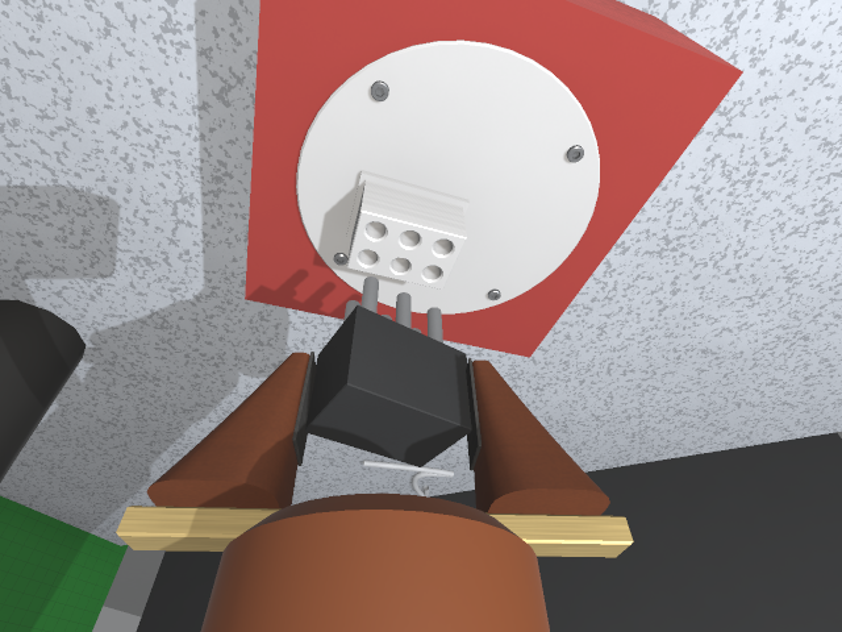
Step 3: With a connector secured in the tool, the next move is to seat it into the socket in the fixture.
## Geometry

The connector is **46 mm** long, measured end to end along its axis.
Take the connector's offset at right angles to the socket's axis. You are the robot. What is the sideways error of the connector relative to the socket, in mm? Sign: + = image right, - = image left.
-3.1 mm

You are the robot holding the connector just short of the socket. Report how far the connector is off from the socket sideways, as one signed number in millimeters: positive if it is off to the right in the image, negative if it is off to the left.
-3.1 mm

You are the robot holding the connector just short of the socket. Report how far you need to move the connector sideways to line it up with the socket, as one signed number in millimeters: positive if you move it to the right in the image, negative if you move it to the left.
+3.1 mm

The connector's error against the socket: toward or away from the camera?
Away

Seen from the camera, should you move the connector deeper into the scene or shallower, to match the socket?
Shallower

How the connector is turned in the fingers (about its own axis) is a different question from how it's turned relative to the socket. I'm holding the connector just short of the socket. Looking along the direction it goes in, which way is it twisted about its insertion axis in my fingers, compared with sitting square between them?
Clockwise

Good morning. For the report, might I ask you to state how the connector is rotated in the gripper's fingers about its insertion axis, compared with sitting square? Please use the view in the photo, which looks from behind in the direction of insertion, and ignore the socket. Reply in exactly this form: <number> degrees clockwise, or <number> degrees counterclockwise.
29 degrees clockwise

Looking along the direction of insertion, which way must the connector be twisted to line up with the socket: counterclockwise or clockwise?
counterclockwise

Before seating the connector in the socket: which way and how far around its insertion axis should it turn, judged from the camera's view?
counterclockwise 16°
